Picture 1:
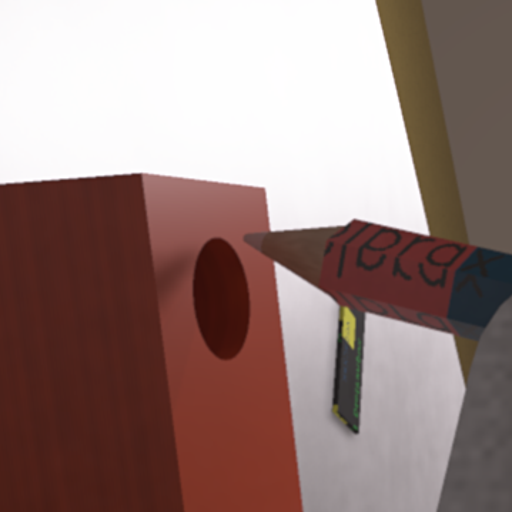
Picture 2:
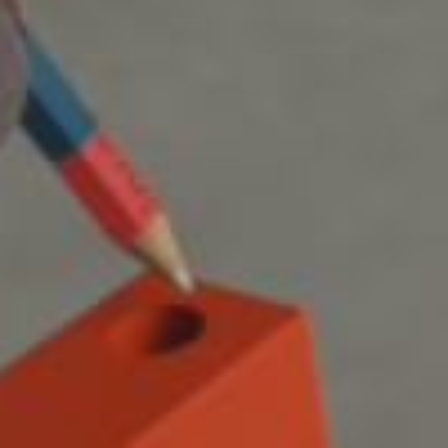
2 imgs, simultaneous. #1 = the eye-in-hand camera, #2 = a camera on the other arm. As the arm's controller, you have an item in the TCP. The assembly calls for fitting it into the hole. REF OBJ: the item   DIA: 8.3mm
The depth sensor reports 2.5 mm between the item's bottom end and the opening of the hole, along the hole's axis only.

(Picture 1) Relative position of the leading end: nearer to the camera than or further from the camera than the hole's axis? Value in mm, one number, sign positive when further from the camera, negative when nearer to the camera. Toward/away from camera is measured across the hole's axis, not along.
0.4

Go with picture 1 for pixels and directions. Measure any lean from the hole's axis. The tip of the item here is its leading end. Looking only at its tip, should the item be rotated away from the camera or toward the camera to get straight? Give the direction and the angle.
Toward the camera, 18°

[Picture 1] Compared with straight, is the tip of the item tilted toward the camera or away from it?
The tip is tilted 18° away from the camera.

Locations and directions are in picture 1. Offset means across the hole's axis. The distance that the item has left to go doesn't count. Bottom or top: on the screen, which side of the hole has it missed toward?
top

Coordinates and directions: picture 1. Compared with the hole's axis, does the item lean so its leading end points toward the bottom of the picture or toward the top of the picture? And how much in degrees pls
17 degrees up

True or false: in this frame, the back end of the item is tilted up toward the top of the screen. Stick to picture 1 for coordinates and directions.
False

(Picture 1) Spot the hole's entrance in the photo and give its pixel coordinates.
(223, 298)

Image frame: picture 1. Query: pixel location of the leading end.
(246, 237)

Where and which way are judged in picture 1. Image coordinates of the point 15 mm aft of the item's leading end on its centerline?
(384, 271)

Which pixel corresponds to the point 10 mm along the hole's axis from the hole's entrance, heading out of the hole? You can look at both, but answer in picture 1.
(330, 289)

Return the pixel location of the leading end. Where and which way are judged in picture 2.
(187, 290)

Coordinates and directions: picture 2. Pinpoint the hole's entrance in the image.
(157, 329)

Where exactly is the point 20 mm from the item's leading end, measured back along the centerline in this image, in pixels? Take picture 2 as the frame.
(90, 164)

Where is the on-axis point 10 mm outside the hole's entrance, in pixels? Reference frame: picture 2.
(142, 255)

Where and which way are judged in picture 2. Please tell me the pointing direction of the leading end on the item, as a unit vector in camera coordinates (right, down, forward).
[0.56, 0.73, 0.39]

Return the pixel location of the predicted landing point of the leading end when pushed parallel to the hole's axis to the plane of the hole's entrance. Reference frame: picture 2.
(191, 308)

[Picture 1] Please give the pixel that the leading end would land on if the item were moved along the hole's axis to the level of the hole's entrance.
(219, 240)

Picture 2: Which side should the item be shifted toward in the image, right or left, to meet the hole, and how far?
Left, 4.5 mm
